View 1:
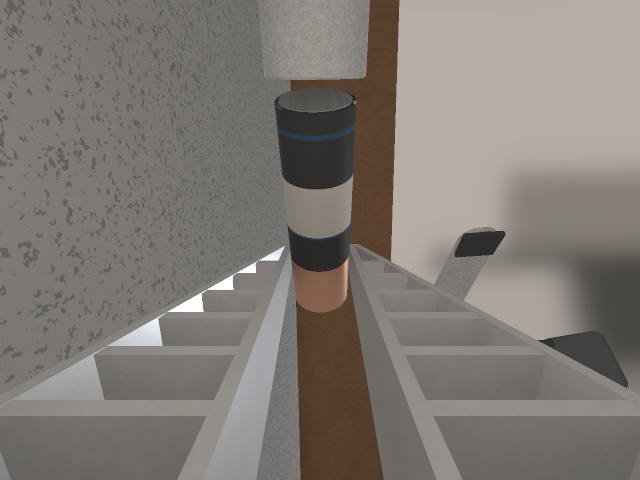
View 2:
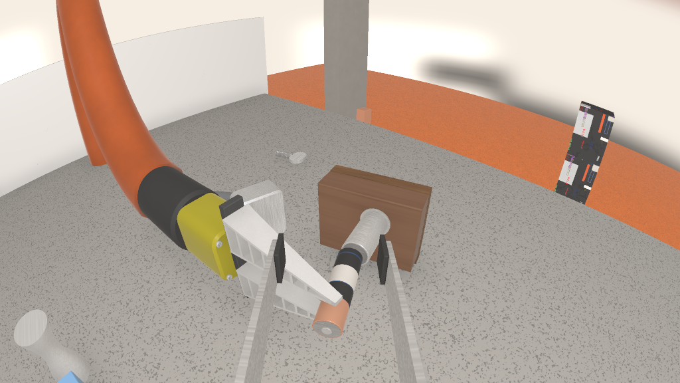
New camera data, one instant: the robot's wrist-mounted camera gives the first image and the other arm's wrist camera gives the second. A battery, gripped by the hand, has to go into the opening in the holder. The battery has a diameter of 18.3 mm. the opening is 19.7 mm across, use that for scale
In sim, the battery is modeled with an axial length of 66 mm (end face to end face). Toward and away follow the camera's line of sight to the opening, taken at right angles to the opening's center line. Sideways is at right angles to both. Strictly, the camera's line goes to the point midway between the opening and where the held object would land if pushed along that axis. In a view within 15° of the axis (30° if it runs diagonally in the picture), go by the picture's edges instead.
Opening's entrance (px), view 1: (315, 77)
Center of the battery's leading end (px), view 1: (315, 98)
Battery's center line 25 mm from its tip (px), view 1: (318, 194)
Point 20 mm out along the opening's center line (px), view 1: (316, 167)
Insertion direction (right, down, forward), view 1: [-0.01, -0.88, -0.47]
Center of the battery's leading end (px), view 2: (350, 256)
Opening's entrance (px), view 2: (354, 254)
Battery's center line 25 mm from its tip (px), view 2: (342, 281)
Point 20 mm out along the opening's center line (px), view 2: (343, 272)
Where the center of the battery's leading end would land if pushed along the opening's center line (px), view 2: (352, 253)
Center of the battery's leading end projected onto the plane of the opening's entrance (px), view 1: (315, 78)

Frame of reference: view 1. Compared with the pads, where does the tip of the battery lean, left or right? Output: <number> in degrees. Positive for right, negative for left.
-1

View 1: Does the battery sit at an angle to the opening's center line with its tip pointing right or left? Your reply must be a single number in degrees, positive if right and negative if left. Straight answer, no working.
-1

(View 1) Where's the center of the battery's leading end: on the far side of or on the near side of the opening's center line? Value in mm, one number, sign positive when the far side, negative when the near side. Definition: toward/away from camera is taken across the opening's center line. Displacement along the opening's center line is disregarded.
-2

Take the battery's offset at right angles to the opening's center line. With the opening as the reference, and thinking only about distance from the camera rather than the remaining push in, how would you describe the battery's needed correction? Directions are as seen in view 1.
Further from the camera

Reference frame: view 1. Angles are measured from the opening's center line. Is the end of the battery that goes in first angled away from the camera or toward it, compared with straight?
toward

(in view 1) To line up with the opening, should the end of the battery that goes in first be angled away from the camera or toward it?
away
